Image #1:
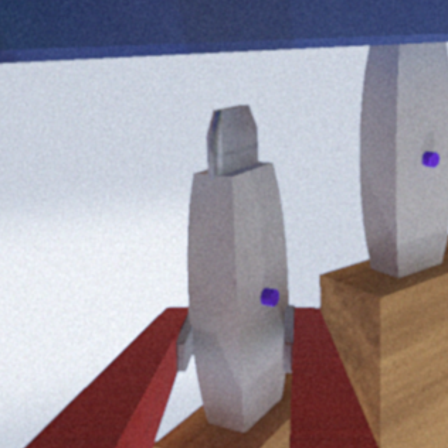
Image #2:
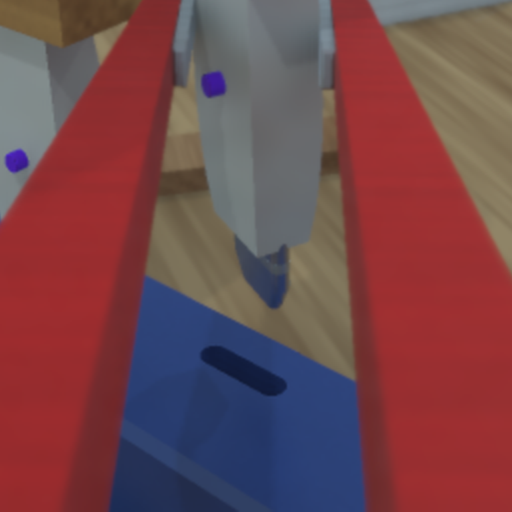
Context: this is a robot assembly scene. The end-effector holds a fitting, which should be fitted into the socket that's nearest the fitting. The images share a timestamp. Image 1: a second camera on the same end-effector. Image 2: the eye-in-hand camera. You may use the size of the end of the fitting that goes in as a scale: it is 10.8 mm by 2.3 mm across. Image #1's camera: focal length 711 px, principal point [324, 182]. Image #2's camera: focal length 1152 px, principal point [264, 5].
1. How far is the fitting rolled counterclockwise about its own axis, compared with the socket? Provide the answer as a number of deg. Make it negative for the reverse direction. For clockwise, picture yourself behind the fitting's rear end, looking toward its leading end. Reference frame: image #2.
-23
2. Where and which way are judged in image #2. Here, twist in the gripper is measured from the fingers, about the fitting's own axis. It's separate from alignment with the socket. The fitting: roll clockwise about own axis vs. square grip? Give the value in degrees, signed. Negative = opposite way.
-28
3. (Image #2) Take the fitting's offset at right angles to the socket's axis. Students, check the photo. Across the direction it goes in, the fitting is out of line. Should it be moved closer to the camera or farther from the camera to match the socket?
Closer
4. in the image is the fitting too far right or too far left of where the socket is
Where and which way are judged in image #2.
too far right
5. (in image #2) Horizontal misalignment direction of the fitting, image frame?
right
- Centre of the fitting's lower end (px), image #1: [231, 107]
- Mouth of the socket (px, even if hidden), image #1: [244, 47]
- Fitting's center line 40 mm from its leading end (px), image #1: [244, 378]
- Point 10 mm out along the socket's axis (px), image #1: [248, 124]
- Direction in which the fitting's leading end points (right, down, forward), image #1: [-0.02, -0.98, -0.22]
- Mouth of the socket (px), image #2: [242, 370]
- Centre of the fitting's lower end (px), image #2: [262, 290]
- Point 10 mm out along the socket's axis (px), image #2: [239, 294]
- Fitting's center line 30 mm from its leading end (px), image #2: [255, 42]
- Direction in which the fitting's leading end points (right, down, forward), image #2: [0.02, 0.93, 0.36]
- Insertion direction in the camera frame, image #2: [0.02, 0.93, 0.36]
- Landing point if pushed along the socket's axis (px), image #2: [264, 350]
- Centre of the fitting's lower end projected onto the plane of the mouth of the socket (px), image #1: [228, 46]
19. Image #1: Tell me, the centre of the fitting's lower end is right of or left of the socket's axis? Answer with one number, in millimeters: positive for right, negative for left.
-2.1
